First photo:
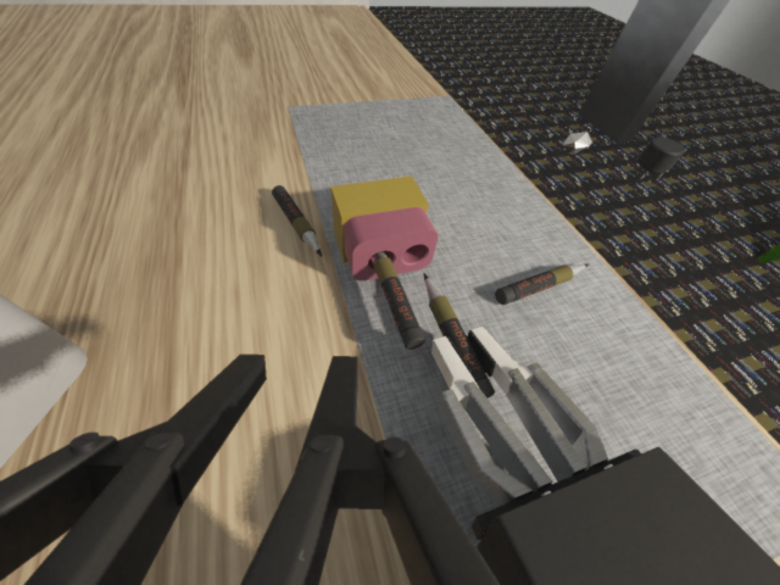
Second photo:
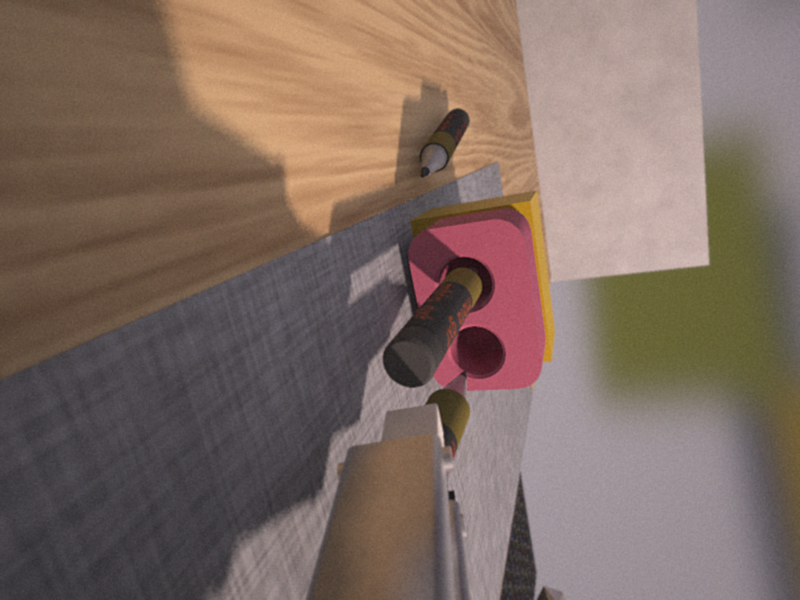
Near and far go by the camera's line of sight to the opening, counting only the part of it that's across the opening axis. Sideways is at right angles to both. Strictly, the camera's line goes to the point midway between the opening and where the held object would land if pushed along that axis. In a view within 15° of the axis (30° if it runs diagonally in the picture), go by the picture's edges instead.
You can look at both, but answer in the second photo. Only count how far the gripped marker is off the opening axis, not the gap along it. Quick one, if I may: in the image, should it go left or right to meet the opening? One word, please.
right
